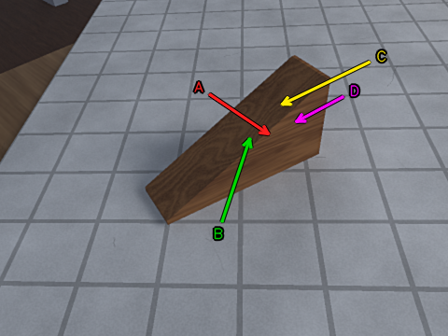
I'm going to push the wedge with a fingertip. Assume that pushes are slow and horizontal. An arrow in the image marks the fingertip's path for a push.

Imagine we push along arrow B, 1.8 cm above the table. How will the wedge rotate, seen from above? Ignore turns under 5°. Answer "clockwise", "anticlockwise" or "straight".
clockwise
